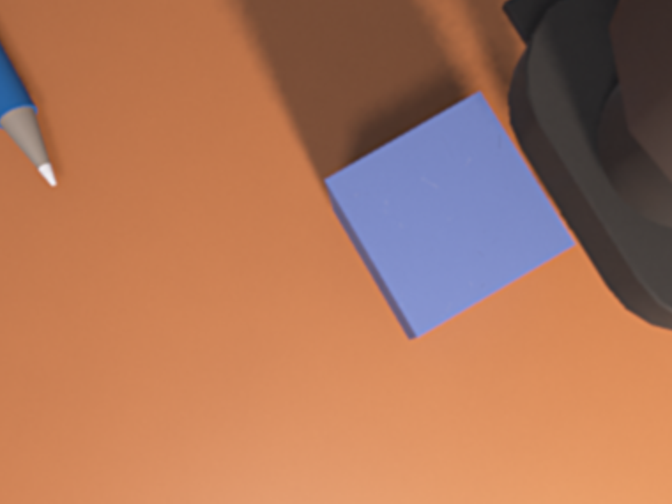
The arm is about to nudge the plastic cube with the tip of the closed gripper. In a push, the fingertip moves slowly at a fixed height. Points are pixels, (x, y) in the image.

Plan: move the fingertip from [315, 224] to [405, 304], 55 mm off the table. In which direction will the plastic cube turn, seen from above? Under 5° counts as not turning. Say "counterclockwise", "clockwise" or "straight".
counterclockwise
